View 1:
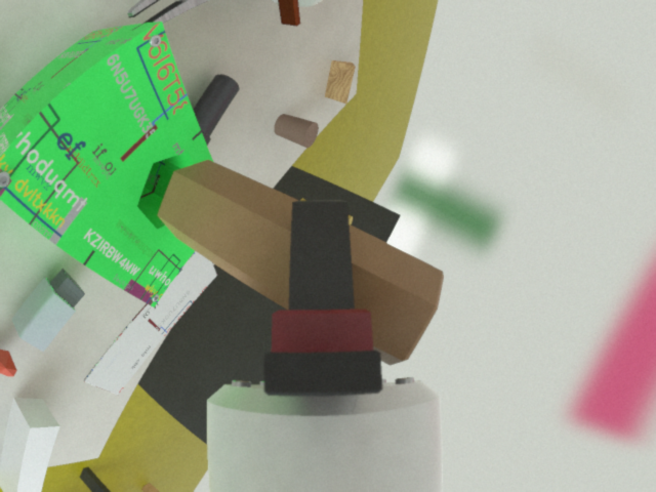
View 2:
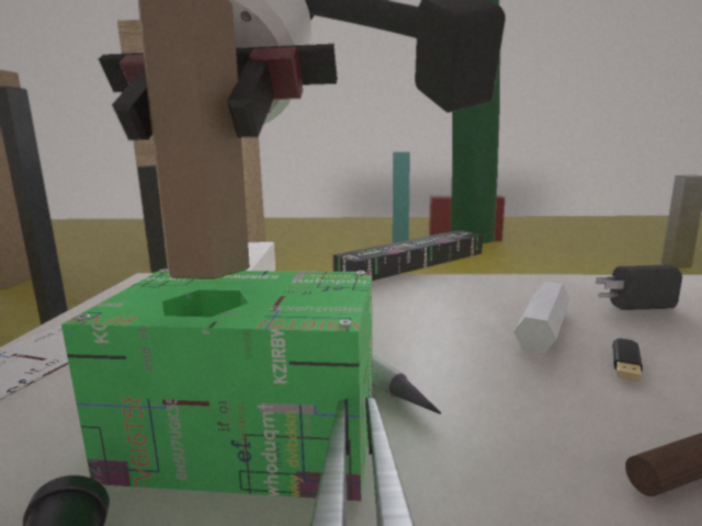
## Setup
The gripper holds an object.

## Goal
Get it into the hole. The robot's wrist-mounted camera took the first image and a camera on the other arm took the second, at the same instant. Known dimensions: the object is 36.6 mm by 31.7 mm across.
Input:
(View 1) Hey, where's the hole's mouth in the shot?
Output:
[171, 191]

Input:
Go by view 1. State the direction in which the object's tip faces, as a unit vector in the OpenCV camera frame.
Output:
[-0.87, -0.44, 0.23]

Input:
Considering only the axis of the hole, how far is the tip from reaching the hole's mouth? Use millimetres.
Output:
15.2 mm

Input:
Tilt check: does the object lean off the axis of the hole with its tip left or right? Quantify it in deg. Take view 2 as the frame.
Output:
Left, 1°

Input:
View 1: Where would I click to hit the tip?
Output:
[189, 198]

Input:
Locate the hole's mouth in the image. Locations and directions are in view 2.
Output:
[204, 302]

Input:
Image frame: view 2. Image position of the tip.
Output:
[208, 269]

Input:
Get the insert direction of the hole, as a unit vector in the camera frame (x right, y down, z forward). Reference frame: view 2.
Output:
[0.02, 0.97, 0.26]

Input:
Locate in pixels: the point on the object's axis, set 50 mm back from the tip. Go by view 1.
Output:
[283, 250]

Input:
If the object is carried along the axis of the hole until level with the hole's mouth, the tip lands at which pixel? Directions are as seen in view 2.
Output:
[211, 302]

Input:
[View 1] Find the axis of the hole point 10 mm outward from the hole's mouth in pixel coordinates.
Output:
[184, 198]

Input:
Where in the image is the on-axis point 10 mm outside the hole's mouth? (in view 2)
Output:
[202, 280]

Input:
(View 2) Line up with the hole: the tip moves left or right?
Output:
Left

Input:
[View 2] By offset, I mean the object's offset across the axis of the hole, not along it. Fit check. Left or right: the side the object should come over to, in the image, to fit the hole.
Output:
Left

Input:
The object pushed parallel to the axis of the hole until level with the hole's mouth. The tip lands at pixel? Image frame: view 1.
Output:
[168, 186]

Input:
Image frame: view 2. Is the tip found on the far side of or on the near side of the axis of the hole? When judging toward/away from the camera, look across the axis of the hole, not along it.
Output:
Near side

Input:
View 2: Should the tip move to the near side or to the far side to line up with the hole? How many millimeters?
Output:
Far side, 1.7 mm

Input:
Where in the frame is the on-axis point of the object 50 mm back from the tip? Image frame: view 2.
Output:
[197, 148]

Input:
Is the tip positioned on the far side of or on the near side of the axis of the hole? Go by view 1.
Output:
Near side

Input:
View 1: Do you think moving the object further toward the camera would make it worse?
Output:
Yes
